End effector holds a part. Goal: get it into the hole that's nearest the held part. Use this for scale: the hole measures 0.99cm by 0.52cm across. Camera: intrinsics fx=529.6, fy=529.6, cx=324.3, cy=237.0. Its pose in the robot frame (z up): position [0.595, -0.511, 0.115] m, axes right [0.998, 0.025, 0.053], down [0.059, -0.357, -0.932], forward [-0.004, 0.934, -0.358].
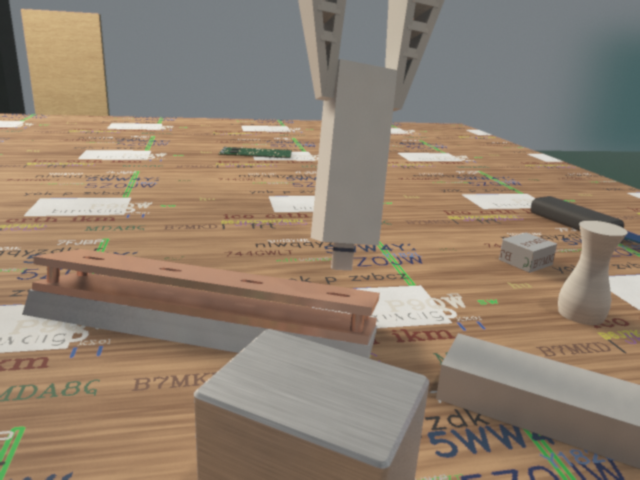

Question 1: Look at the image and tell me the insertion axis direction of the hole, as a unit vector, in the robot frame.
[-0.05, -0.26, -0.96]
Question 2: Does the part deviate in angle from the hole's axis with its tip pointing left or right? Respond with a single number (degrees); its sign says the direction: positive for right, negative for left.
1
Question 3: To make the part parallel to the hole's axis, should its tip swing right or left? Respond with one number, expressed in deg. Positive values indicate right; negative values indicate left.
-1
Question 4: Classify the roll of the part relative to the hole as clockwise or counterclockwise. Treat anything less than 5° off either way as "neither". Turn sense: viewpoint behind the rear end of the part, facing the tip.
counterclockwise
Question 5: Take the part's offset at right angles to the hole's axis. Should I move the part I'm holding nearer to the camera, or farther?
I should move it farther.
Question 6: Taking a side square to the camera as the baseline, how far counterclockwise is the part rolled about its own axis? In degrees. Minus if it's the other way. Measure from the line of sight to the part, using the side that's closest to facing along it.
22
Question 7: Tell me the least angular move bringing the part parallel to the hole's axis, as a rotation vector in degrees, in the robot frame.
[2, 1, 0]
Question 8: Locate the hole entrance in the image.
[338, 294]
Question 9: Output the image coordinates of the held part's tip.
[341, 269]
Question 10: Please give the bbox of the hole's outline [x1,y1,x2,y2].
[326, 292, 350, 297]
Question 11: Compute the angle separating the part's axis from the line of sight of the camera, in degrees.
83
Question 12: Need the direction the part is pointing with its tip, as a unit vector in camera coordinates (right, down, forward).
[-0.10, 0.99, 0.07]
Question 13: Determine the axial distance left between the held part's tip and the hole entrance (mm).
10.9
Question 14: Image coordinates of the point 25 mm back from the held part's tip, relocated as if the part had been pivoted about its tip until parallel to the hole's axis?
[348, 205]
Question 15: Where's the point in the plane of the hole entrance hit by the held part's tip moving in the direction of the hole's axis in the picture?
[338, 296]
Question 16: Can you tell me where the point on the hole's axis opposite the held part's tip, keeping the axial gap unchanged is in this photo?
[341, 267]
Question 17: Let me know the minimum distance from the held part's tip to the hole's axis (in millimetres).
4.0
